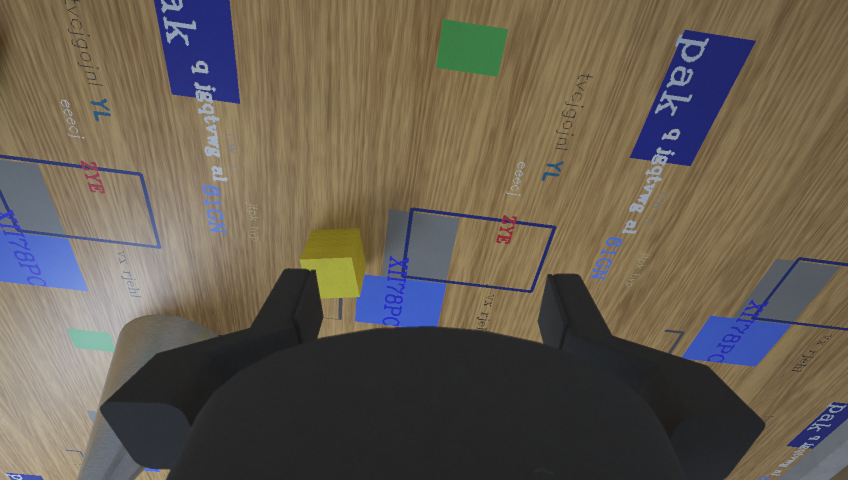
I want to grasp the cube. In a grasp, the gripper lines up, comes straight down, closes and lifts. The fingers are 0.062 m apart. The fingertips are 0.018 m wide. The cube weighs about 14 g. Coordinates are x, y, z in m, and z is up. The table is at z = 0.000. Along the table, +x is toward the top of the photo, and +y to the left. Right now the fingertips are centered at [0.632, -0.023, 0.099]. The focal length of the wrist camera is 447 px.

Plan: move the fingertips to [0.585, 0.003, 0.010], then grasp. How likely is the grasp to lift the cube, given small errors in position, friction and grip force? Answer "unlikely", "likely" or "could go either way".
unlikely

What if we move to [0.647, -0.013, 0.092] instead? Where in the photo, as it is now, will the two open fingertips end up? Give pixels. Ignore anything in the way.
[280, 232] and [506, 236]

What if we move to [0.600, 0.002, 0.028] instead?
[307, 239] and [444, 241]
